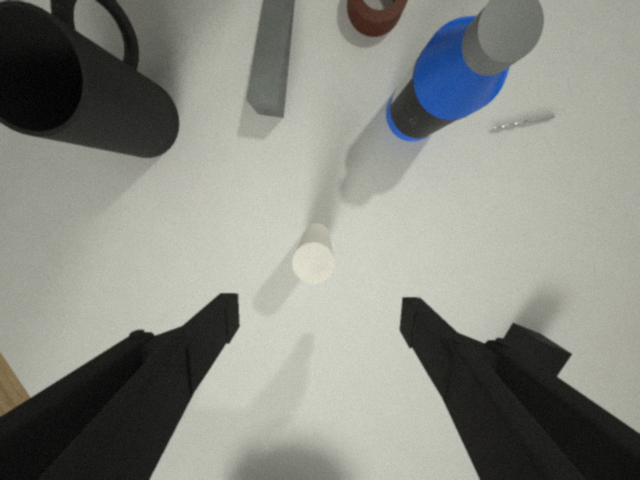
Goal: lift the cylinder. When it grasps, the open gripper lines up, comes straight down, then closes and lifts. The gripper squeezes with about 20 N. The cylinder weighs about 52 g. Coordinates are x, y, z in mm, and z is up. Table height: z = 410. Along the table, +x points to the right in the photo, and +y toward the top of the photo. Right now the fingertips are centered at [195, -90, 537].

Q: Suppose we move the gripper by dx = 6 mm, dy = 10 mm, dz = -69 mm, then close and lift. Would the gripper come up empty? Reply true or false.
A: false

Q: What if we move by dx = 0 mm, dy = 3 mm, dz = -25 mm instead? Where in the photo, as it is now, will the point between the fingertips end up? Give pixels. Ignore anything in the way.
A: [320, 288]

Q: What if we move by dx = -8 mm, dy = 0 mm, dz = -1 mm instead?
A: [304, 311]

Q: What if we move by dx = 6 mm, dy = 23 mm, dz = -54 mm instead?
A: [328, 249]

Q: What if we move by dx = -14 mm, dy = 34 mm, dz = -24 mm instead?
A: [297, 242]

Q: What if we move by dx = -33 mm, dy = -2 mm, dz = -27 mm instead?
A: [269, 294]

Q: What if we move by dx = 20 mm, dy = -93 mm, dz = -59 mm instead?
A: [343, 378]

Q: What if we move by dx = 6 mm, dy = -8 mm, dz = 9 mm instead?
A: [331, 334]

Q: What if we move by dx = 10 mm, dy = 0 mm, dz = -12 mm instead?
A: [336, 302]
